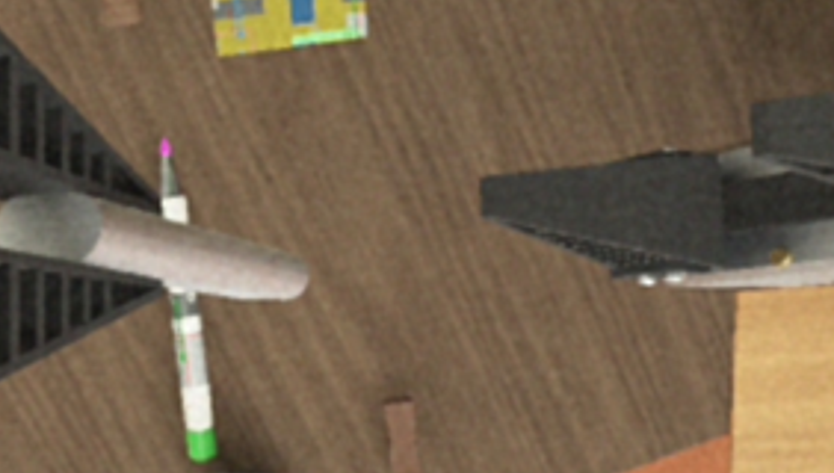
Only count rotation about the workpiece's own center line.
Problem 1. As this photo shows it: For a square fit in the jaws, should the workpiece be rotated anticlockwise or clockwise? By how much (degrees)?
2 degrees anticlockwise
